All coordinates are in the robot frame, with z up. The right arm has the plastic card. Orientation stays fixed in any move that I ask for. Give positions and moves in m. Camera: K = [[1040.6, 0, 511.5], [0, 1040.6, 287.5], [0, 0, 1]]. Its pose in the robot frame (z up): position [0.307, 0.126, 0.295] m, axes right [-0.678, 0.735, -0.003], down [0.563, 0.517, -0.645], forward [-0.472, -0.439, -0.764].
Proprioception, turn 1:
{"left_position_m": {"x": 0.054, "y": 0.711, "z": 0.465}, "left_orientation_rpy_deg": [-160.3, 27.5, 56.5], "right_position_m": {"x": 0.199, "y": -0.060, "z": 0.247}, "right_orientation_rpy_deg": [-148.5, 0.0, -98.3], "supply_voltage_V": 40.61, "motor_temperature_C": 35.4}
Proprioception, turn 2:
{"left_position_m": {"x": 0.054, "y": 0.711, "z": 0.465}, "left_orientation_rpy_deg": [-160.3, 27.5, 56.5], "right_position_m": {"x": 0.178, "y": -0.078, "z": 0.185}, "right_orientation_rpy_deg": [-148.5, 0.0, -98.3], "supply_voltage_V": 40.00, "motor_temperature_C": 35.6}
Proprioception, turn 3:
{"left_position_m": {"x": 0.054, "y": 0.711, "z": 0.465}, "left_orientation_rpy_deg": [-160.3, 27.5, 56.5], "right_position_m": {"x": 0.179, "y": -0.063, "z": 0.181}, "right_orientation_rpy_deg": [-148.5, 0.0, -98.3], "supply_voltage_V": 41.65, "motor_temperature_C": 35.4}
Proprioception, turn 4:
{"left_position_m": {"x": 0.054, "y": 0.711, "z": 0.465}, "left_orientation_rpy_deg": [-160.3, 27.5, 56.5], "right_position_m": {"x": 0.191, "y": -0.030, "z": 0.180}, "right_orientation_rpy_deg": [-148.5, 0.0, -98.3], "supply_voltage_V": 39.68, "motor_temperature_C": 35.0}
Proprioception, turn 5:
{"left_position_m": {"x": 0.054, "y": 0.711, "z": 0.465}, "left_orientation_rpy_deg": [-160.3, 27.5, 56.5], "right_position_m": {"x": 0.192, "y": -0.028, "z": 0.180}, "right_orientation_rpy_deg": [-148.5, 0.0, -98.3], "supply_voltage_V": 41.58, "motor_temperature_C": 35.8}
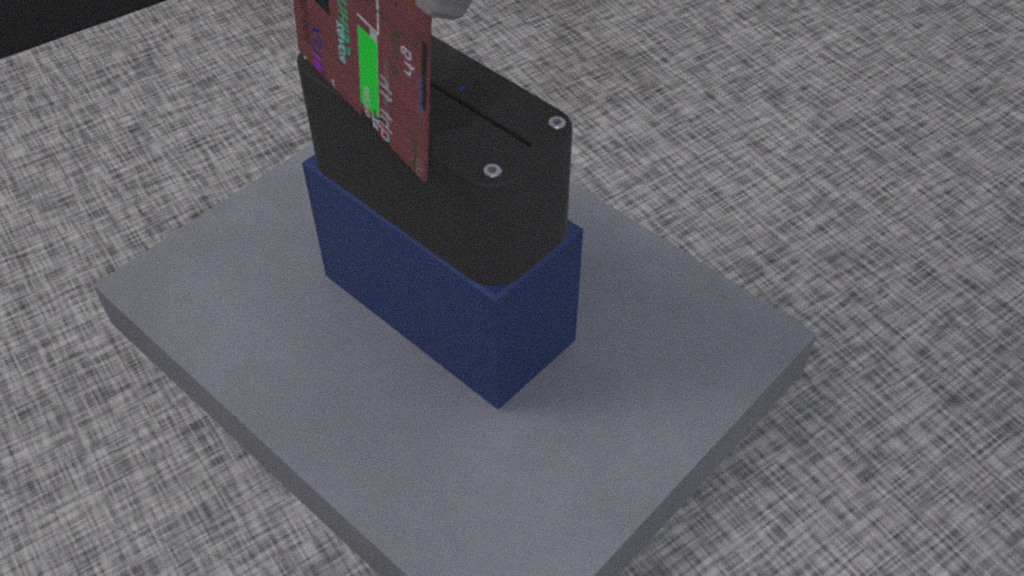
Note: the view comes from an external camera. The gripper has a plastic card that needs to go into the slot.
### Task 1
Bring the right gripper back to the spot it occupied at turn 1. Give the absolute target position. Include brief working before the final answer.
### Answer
Now at {"x": 0.192, "y": -0.028, "z": 0.180}
Move by {"x": 0.007, "y": -0.032, "z": 0.067}
x: 0.192 + 0.007 = 0.199
y: -0.028 - 0.032 = -0.060
z: 0.180 + 0.067 = 0.247
Answer: {"x": 0.199, "y": -0.060, "z": 0.247}
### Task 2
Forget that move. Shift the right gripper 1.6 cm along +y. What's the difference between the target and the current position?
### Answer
{"x": 0.000, "y": 0.016, "z": 0.000}
